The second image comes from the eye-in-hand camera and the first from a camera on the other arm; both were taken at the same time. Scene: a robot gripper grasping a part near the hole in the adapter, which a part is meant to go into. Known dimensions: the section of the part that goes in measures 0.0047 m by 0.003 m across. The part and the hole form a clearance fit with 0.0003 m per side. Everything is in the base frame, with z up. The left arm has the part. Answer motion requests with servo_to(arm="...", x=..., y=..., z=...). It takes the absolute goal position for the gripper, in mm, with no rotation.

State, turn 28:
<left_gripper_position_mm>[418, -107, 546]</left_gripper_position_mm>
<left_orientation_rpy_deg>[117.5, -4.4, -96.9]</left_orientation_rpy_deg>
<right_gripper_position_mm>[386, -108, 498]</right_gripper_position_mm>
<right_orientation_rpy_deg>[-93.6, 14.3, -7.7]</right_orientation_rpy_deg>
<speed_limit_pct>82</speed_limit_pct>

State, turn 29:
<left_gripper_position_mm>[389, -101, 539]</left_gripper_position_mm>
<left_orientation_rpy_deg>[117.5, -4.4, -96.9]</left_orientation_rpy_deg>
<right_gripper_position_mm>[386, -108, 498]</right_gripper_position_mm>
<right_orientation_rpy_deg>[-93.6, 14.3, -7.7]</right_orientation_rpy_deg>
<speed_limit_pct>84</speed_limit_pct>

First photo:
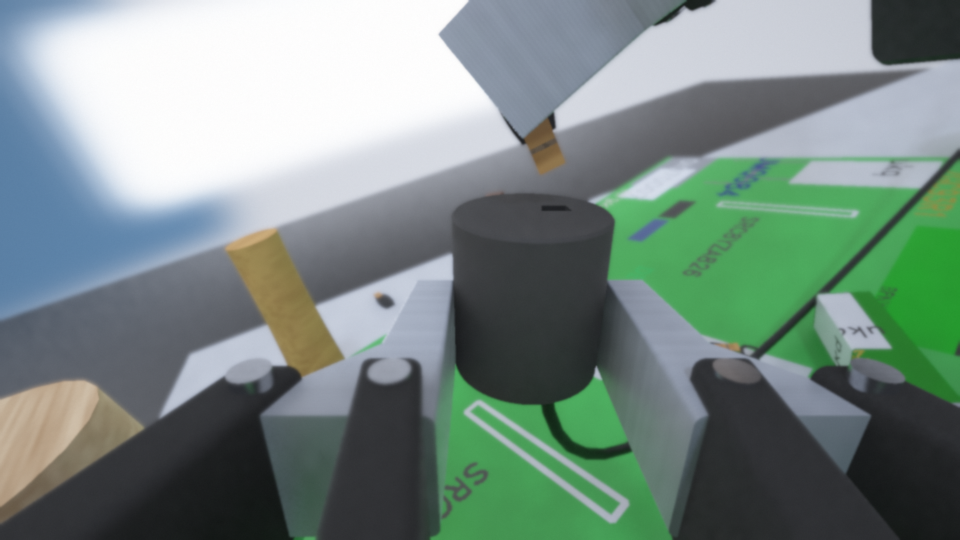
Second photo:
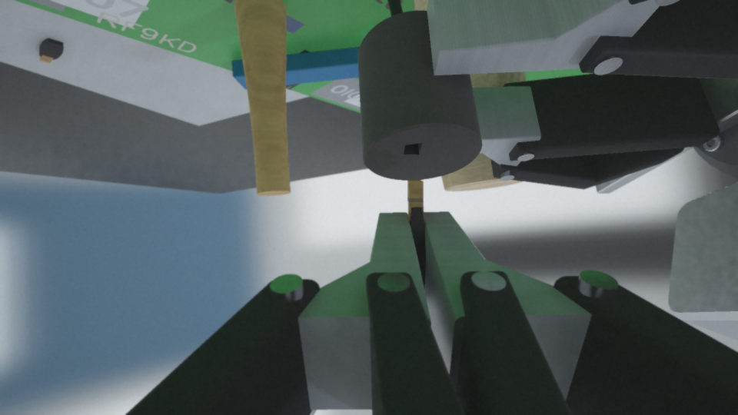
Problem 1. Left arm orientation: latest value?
[117.5, -4.4, -96.9]
